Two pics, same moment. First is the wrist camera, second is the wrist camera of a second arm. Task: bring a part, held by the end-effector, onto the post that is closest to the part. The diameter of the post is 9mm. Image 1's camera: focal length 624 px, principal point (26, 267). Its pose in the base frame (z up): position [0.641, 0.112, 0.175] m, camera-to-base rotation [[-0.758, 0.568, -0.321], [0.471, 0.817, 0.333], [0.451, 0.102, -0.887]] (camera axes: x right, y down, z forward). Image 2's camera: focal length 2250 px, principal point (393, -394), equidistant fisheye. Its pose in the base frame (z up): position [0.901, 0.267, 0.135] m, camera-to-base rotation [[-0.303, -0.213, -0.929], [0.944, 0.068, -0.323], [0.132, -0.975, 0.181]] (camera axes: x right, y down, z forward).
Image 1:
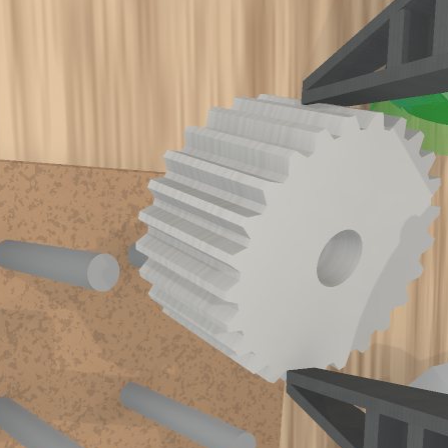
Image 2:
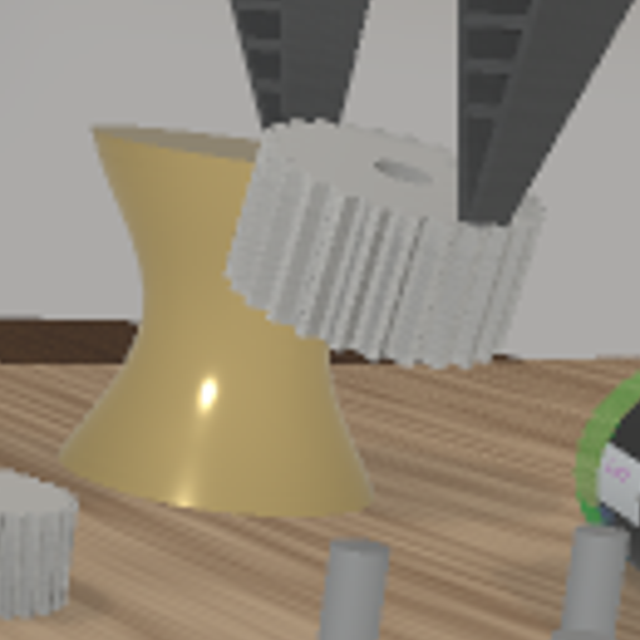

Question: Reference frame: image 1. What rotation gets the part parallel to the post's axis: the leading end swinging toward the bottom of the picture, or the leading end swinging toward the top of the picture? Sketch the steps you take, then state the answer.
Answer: Leading end at (237, 217)
20 mm back along its center line: (325, 252)
If it were straight, that would be at (333, 221)
The difference has a component of 32.2 px toward the bottom of the picture
At about 6.35 px/mm, that's 32.2 / 6.35 = 5.1 mm
Its back end leans asin(5.1 / 20) = 15° that way, so its leading end points toward the top of the picture
=> down
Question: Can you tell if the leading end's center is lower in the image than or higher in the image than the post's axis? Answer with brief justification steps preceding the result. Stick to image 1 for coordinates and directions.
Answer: Leading end at (237, 217), post at (103, 272)
Gap along the axis ≈ 34.7 mm
Pushed straight on, it lands at (126, 213)
Its miss has a component of 61.8 px toward the top of the picture
Scale that way ≈ 4.27 px/mm
Offset = 61.8 / 4.27 = 14.5 mm
=> higher
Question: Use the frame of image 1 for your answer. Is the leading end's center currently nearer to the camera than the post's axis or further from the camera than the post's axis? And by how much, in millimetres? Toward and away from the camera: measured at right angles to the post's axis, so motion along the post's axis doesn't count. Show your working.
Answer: Image 1: leading end at (237, 217), post at (103, 272)
Image 2: leading end at (364, 306), post at (360, 545)
Let g be the gap along the axis, d the offset away from image 1's camera, and s the offset downward in image 1
s ≈ -14.5 mm
In image 1 it looks 22.2 mm out along the axis: 0.57 g + 0.82 d + 0.07 s = 22.2
In image 2 it looks 37.1 mm out along the axis: 0.97 g + 0.13 d - 0.19 s = 37.1
Solving: g = 34.9 mm, d = 4.1 mm
=> 4.1 mm further
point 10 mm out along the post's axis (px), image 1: (129, 277)
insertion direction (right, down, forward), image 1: [-0.45, -0.10, 0.89]
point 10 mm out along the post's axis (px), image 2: (369, 482)
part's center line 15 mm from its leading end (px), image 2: (390, 218)
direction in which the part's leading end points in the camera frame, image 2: [-0.27, 0.96, 0.03]
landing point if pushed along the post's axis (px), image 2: (335, 521)
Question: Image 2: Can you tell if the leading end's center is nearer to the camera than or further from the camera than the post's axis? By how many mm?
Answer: 14.5 mm further
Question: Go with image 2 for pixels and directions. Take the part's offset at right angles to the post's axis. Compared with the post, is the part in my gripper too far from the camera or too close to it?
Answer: It's too far from the camera.
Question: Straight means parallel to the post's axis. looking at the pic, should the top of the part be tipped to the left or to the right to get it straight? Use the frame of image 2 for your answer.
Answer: left
